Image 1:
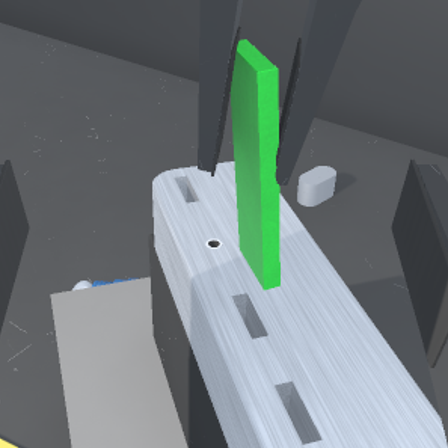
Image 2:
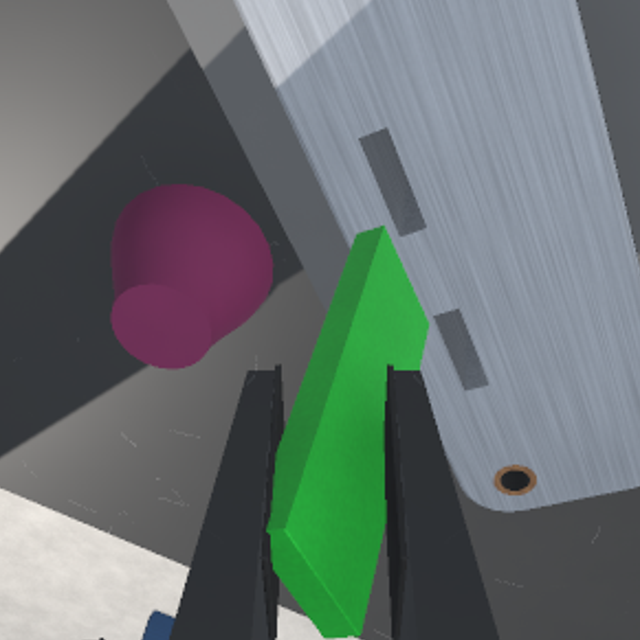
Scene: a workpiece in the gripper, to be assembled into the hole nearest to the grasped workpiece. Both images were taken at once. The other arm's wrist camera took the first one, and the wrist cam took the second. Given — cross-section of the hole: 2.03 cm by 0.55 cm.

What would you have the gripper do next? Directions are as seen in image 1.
Tilt the workpiece's rear end 5 degrees right, pivoting on its tip. Move the workpiece 1.9 mm left and 5.2 mm to the far side. Then slide it straight in.
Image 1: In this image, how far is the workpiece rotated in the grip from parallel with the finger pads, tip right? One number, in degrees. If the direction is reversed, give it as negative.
12
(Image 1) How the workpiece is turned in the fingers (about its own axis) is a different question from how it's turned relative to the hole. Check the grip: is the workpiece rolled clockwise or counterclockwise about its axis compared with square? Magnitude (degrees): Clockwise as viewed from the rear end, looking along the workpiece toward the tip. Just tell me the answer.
counterclockwise, 26 degrees
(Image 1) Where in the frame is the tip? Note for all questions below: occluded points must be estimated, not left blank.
(259, 267)
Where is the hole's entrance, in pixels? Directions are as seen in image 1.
(249, 315)
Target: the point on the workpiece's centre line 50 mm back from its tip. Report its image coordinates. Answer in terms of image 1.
(253, 109)
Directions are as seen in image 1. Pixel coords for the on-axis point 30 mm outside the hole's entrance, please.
(254, 238)
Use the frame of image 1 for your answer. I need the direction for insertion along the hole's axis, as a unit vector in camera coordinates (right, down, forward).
[-0.02, 0.81, 0.58]
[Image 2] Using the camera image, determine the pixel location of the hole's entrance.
(393, 184)
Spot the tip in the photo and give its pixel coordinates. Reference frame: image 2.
(394, 279)
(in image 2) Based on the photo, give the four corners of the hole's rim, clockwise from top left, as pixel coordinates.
(358, 138), (387, 127), (427, 228), (399, 237)
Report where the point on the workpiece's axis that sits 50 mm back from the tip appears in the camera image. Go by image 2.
(331, 500)
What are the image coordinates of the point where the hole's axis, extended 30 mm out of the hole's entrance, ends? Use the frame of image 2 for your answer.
(380, 271)
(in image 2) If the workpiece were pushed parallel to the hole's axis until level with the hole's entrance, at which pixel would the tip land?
(403, 211)
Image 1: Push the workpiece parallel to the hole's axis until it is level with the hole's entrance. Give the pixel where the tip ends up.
(254, 327)
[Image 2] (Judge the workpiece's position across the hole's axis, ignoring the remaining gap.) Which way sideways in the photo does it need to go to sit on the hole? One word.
left
